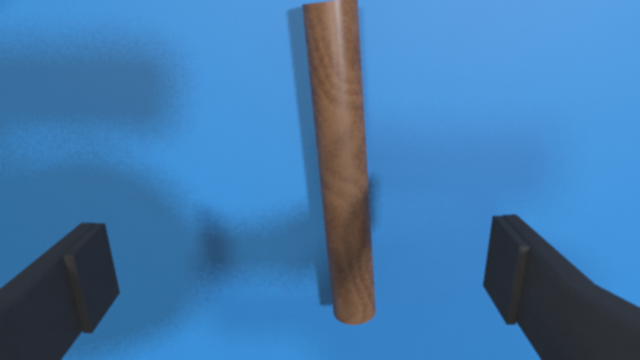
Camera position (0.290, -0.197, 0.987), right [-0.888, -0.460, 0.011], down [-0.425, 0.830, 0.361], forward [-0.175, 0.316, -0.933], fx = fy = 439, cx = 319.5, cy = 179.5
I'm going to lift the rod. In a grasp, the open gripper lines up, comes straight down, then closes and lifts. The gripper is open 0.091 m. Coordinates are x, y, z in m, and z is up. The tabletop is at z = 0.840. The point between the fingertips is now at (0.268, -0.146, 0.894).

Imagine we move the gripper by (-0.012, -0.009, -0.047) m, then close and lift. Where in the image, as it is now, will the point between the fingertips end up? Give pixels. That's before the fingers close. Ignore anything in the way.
(347, 175)

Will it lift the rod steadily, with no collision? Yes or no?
Yes
